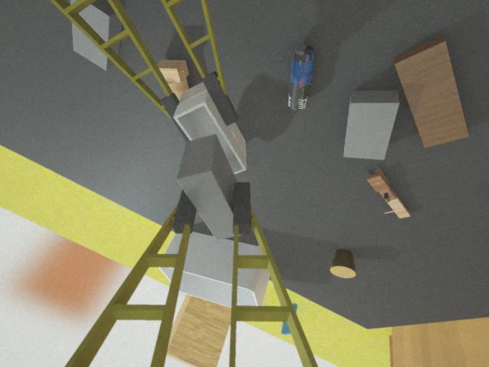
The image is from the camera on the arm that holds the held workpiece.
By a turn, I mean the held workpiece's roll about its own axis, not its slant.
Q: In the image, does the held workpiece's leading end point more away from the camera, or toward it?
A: Away

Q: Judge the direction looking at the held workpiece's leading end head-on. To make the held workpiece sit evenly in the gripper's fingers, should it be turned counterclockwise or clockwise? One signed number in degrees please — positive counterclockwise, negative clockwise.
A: 18.4

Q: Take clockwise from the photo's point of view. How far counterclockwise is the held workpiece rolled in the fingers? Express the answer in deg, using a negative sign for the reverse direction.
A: 18.4
